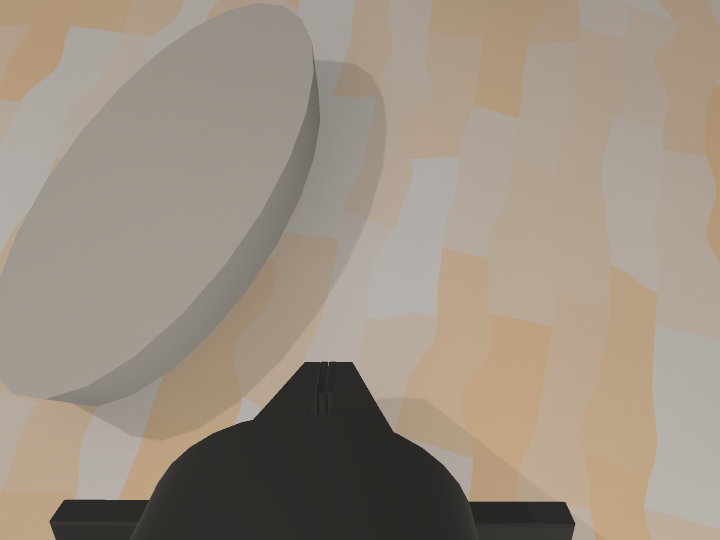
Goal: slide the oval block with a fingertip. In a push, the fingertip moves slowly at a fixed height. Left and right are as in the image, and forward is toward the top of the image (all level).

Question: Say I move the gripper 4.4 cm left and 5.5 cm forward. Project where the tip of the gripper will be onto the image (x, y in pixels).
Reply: [202, 214]

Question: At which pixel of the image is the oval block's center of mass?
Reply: [183, 190]

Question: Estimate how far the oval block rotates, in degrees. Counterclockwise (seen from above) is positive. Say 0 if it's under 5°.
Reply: 0
